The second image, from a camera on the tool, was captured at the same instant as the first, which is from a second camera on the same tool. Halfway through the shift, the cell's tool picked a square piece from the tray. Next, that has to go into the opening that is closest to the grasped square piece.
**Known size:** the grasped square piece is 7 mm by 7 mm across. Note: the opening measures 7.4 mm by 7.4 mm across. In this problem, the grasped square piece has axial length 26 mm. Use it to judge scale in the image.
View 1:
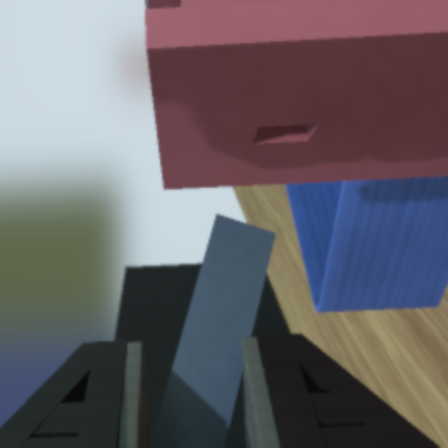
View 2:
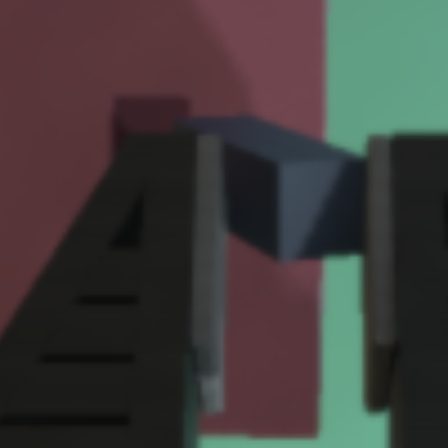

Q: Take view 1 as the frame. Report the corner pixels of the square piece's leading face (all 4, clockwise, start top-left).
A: (216, 213), (276, 233), (269, 241), (214, 223)
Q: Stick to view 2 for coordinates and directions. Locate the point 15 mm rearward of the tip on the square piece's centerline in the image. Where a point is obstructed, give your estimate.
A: (272, 185)
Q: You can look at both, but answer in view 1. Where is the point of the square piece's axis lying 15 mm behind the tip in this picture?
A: (208, 362)
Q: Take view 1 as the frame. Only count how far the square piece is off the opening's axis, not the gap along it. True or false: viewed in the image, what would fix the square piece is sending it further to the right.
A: True
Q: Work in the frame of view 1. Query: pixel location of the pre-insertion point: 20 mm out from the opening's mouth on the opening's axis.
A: (308, 305)
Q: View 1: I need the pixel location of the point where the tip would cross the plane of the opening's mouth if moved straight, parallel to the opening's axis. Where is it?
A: (234, 136)
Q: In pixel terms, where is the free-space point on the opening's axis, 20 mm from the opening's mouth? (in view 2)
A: (127, 173)
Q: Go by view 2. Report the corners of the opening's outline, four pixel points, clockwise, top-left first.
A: (110, 96), (189, 97), (188, 176), (109, 175)
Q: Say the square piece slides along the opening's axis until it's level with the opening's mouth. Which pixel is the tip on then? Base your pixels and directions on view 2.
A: (217, 137)
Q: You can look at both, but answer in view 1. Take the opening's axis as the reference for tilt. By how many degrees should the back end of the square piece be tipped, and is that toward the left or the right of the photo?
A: 21°, toward the right.
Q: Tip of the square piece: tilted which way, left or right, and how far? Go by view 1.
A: 21° to the right
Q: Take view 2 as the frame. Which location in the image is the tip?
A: (211, 157)
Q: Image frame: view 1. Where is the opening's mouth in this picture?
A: (284, 134)
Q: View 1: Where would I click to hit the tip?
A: (243, 227)
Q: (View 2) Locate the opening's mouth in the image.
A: (149, 136)
